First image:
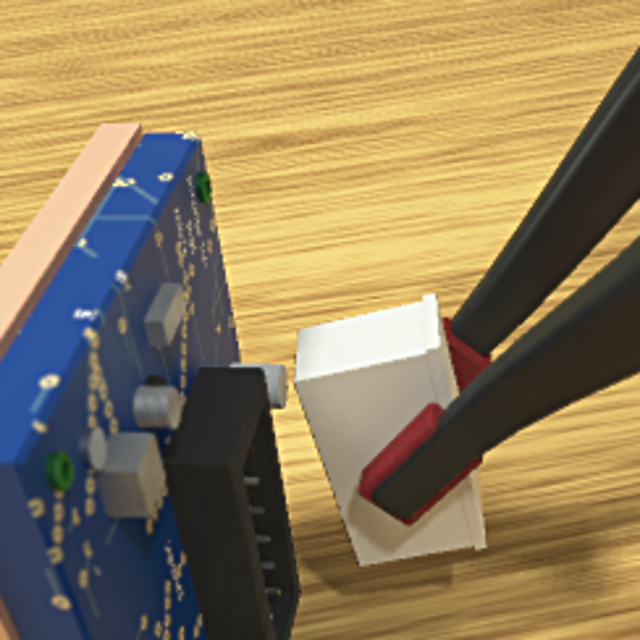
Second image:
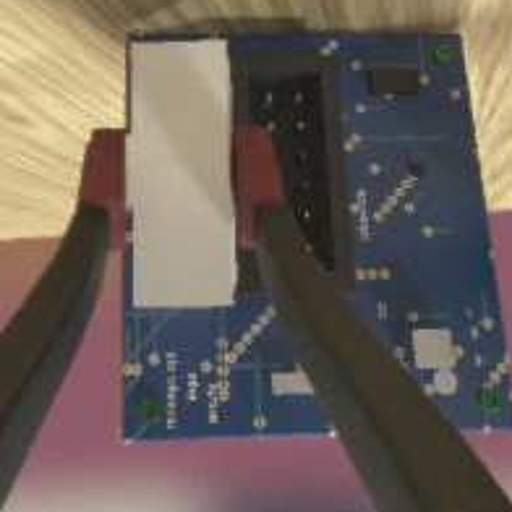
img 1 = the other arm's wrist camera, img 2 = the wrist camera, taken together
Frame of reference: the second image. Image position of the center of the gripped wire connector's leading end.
(193, 172)

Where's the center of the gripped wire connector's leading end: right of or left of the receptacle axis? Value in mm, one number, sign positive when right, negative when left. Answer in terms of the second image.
-18.9

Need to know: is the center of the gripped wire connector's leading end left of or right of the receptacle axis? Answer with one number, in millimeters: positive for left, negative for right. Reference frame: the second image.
18.9

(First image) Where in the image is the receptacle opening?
(272, 538)

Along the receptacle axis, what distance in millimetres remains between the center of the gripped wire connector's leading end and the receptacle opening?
6.4 mm

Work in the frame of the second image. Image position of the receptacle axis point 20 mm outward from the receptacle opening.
(308, 144)

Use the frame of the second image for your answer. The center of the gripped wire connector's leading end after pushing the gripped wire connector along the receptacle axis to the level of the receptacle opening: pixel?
(193, 178)

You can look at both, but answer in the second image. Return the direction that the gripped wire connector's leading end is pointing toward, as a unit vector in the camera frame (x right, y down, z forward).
[0.07, 0.15, 0.99]

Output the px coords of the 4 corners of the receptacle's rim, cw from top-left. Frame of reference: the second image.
(247, 72), (320, 72), (336, 272), (256, 273)

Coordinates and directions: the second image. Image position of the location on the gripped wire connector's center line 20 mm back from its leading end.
(182, 170)

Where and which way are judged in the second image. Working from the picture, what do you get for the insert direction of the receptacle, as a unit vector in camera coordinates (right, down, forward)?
[-0.05, 0.33, 0.94]

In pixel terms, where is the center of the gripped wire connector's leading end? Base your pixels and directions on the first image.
(329, 454)

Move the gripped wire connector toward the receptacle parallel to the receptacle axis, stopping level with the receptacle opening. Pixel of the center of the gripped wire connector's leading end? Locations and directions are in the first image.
(292, 453)

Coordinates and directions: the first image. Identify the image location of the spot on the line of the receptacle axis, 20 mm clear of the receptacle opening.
(398, 543)

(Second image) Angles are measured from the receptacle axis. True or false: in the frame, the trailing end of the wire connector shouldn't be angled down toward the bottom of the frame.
True

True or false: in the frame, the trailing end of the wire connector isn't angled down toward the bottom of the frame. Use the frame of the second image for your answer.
False

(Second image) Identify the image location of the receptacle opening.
(289, 167)

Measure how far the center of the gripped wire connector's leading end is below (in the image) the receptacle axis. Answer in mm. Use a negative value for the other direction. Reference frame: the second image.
2.3

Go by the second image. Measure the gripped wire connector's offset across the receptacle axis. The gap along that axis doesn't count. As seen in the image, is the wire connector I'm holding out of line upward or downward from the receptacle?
downward

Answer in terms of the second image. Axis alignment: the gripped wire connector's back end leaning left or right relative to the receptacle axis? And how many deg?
Left, 7 degrees

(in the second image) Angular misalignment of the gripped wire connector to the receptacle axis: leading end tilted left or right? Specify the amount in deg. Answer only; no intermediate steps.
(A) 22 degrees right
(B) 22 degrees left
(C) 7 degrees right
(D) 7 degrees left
C

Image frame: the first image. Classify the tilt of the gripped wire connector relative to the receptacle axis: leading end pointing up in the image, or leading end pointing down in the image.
Down

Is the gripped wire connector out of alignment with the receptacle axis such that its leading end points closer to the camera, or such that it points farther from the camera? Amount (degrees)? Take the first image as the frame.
Farther, 1 degree

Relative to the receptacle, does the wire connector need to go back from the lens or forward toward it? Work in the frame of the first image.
Forward toward the lens, 13.1 mm.

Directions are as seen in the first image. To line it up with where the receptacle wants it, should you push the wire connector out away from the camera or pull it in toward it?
Pull in
